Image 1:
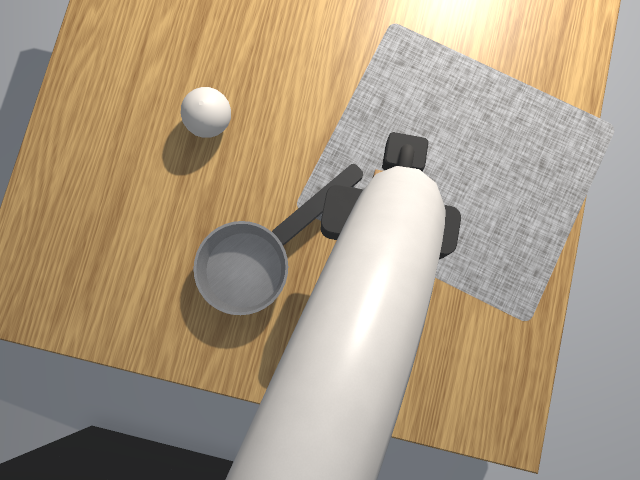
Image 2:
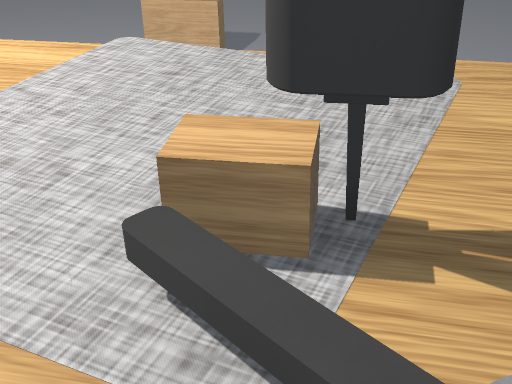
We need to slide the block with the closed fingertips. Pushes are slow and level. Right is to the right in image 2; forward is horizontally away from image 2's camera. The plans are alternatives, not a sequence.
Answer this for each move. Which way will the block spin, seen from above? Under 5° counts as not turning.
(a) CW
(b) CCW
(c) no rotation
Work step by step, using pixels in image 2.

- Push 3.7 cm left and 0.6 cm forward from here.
Center of mass: [244, 182]
Path: [351, 214] to [266, 208]
The line of the push goes through the center of mass.
That leaves almost no lever to turn it.
Answer: c

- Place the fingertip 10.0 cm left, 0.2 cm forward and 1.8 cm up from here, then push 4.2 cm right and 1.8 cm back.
Center of mass: [244, 182]
Path: [119, 180] to [215, 199]
Looking along the push, its line passes 2.6 cm right of the center of mass.
Pushing on the right turns it counterclockwise.
Answer: b
